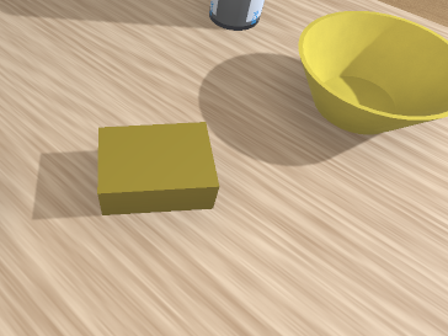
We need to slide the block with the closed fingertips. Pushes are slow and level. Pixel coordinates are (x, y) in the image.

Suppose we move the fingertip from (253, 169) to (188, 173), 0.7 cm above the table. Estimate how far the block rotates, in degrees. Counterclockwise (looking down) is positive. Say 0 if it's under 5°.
0
